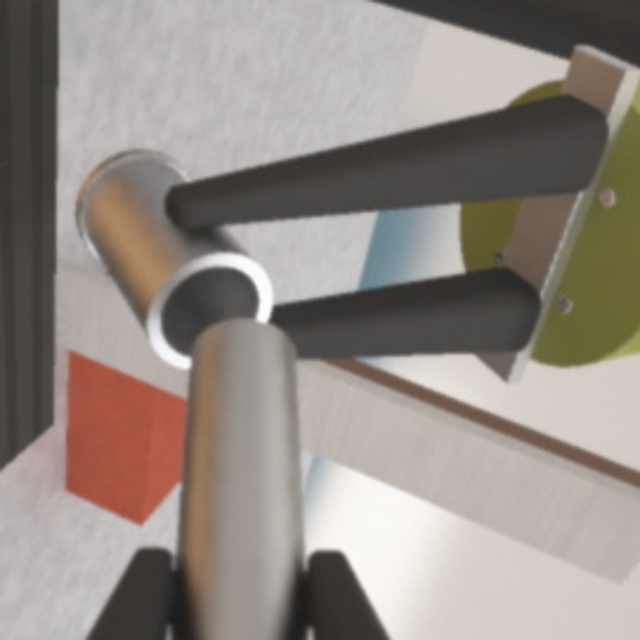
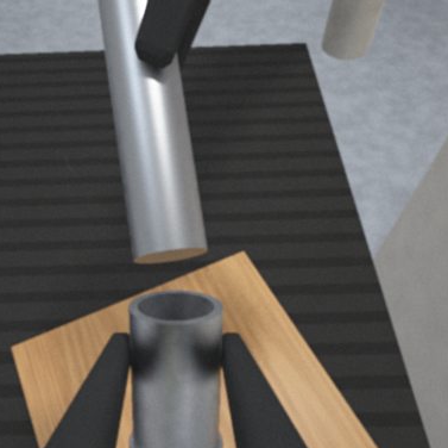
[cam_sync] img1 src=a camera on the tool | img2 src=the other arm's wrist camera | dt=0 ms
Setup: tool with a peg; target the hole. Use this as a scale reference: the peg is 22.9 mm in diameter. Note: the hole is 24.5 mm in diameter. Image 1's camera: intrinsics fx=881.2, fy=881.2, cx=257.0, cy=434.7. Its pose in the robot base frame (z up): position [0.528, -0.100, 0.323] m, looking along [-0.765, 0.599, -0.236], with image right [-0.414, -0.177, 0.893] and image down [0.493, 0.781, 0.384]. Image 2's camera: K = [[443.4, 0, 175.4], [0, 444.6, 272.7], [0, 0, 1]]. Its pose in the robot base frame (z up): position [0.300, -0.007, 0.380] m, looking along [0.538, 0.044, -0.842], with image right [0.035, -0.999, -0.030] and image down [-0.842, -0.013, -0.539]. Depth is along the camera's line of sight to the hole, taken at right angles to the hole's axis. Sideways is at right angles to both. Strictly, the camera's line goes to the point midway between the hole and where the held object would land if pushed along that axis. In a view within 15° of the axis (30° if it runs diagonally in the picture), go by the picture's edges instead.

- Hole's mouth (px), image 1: (211, 313)
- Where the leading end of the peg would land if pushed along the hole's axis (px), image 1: (214, 319)
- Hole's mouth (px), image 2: (175, 305)
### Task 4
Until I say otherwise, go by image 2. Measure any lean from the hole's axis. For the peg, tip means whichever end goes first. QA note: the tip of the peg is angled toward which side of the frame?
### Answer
Right
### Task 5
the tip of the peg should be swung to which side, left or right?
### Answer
left
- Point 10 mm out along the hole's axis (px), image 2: (175, 275)
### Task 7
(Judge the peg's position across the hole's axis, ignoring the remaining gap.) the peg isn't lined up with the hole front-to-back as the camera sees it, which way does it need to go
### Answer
back, away from the camera
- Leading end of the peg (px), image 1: (243, 359)
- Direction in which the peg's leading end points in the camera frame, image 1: [0.00, -0.73, 0.68]
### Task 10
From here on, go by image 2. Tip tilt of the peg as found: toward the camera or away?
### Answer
As found, the tip is tilted 23° toward the camera.
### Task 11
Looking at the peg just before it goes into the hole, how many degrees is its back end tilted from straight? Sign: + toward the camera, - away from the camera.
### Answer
-23°
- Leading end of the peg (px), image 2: (170, 256)
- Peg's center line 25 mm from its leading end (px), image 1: (242, 446)
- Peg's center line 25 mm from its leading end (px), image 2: (159, 177)
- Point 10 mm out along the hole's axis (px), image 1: (228, 337)
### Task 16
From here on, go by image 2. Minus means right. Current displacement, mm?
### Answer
1.6 mm
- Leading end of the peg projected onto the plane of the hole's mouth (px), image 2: (170, 306)
